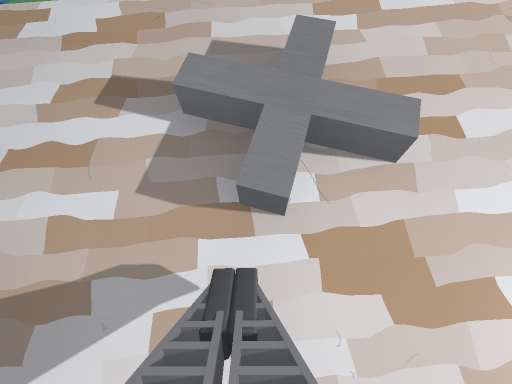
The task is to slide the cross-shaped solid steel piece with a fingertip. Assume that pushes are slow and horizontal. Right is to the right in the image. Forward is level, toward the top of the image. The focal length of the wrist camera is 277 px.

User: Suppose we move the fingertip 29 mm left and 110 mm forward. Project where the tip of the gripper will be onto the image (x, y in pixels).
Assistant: [188, 70]

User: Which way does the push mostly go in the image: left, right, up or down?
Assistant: up

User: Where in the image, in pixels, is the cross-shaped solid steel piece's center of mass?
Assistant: [291, 107]

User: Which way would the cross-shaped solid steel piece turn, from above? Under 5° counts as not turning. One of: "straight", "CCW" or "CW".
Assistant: CW
